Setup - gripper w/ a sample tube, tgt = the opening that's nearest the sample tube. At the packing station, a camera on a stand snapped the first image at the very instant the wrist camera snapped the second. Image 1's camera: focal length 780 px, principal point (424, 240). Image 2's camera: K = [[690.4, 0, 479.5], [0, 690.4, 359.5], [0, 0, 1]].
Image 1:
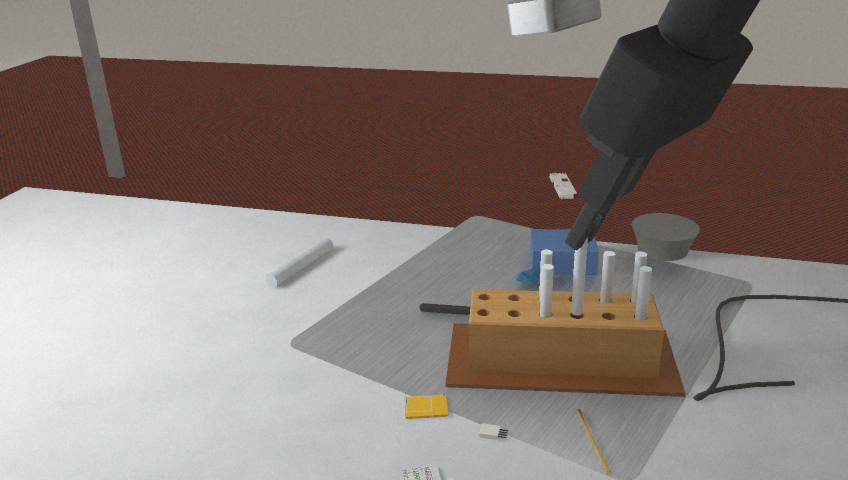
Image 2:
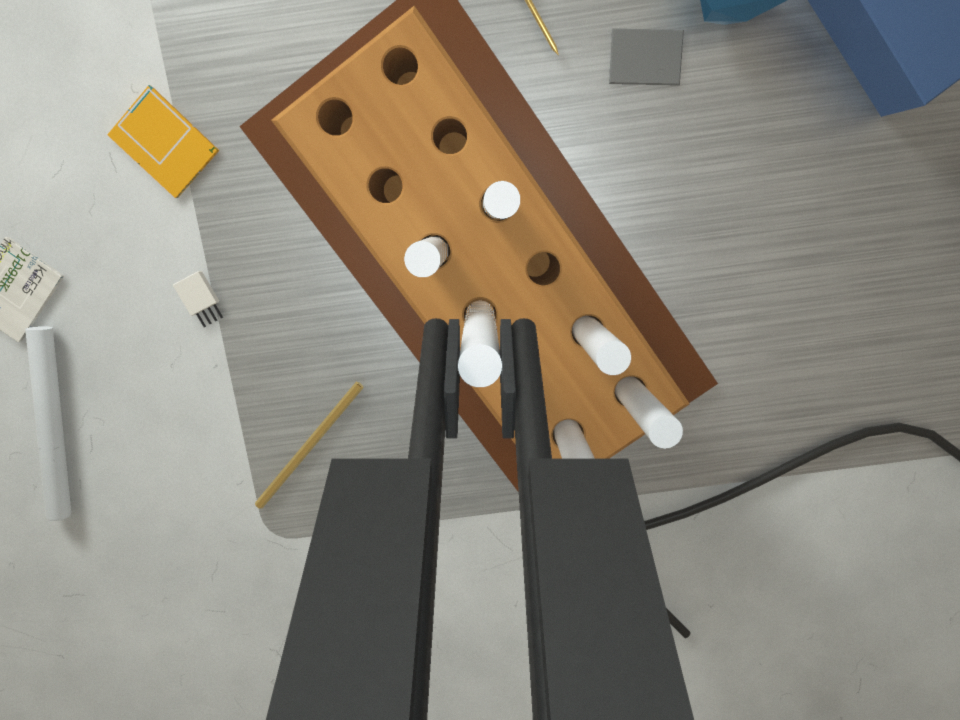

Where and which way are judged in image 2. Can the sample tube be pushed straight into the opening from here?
Yes. It's lined up and straight, so slide it straight in.
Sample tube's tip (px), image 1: (576, 312)
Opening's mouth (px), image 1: (577, 315)
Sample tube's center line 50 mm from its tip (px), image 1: (580, 255)
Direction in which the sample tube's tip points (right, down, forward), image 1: [0.03, 0.90, 0.44]
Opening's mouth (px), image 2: (480, 315)
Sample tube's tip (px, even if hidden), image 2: (480, 314)
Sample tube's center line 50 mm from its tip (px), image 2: (480, 342)
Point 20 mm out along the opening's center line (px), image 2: (480, 324)
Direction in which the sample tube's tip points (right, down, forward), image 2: [0.00, -0.20, 0.98]
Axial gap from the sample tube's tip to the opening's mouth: 1.9 mm
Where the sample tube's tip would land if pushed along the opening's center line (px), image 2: (480, 313)
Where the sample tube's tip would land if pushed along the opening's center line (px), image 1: (576, 314)

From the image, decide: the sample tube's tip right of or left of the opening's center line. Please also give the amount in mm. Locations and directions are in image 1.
Left, 0.4 mm
